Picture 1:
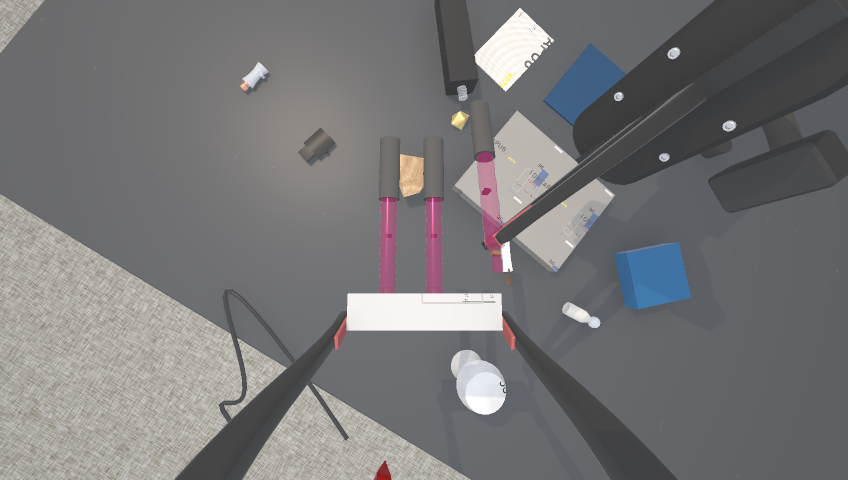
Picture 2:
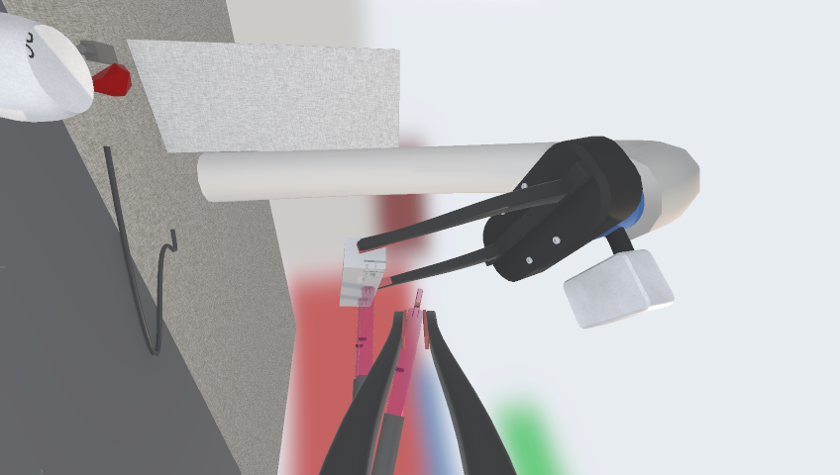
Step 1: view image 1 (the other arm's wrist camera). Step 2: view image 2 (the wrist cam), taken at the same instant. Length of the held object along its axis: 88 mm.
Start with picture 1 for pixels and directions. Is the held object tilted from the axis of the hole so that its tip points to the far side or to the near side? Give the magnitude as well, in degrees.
13° to the near side
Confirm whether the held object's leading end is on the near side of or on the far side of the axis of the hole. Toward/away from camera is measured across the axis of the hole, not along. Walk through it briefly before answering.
Picture 1: tip at [497, 272], hole at [481, 293]
Picture 2: tip at [420, 289], hole at [372, 274]
Let g be the gap along the axis, d the offset away from picture 1's camera, and s the offset to the right in picture 1
s ≈ 7.2 mm
In picture 1 it looks 8.4 mm out along the axis: 1.0 g - 0.03 d = 8.4
In picture 2 it looks 24.1 mm across the axis (right is positive): -0.96 d + 0.29 s = 24.1
Solving: g = 7.7 mm, d = -22.9 mm
So: near side
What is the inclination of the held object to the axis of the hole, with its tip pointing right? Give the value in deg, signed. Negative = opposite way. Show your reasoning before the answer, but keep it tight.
Tip at [497, 272]
50 mm back along its center line: [486, 168]
If it were straight, that would be at [492, 155]
The difference has a component of 7.0 px left
At about 2.31 px/mm, that's 7.0 / 2.31 = 3.0 mm
Its back end leans asin(3.0 / 50) = 3° that way, so its tip points right
So: 3
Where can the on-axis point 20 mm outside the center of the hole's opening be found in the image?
[480, 251]
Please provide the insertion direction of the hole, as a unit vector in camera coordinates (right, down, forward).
[0.00, 0.98, -0.18]
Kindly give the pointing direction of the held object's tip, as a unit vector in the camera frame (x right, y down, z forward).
[0.02, 0.91, -0.41]
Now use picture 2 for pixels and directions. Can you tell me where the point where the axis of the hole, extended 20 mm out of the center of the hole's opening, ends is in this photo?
[371, 313]
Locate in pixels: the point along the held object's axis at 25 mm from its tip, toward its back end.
[410, 339]
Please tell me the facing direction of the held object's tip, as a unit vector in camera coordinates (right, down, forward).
[0.19, -0.86, 0.48]
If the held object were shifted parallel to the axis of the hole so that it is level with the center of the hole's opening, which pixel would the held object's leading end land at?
[419, 275]
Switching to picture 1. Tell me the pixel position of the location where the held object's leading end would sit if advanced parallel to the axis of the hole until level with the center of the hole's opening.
[498, 292]
